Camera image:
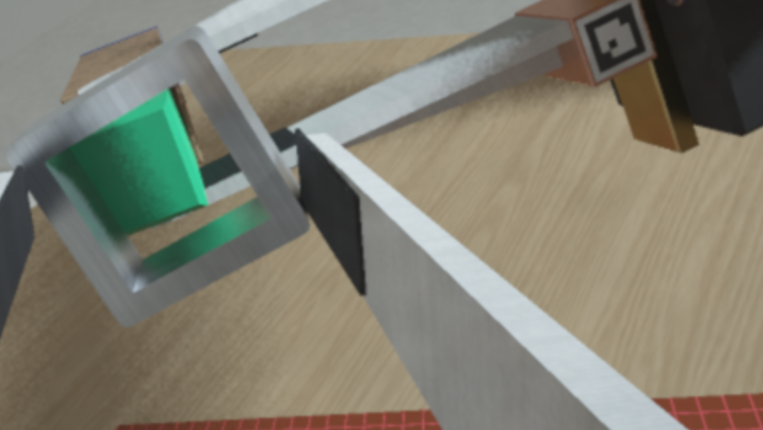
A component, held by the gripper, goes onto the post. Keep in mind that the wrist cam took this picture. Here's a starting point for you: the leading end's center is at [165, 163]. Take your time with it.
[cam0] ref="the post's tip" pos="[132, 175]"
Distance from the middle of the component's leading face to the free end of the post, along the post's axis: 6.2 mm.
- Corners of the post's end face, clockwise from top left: [63, 146], [163, 108], [199, 203], [102, 240]
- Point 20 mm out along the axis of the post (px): [132, 207]
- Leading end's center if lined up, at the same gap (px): [132, 184]
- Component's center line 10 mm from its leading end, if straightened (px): [167, 178]
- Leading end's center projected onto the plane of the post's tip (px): [164, 155]

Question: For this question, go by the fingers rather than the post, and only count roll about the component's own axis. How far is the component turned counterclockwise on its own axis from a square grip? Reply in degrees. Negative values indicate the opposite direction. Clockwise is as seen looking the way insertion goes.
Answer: 26

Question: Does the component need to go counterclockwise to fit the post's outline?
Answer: No

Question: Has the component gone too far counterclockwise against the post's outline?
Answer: Yes

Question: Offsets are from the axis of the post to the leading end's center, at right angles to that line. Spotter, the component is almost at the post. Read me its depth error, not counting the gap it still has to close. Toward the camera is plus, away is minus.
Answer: +4 mm

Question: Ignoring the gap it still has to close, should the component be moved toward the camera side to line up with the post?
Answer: No
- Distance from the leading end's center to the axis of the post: 8 mm
